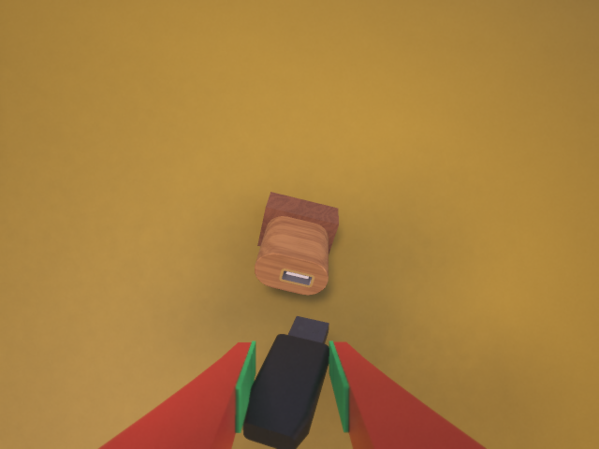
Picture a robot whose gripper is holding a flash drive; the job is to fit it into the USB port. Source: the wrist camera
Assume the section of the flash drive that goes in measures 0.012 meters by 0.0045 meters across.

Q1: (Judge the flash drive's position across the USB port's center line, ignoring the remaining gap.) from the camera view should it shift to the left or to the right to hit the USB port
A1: to the left

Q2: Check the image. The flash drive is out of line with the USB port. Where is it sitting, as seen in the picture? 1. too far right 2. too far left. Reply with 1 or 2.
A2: 1

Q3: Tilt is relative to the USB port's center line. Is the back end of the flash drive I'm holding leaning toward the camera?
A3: Yes.

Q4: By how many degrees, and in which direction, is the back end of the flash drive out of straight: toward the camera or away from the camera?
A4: 3°, toward the camera

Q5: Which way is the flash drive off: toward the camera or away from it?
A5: Toward the camera, 2 mm.

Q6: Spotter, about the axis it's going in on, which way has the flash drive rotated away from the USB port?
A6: Counterclockwise

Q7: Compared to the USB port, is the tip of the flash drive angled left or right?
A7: Right.
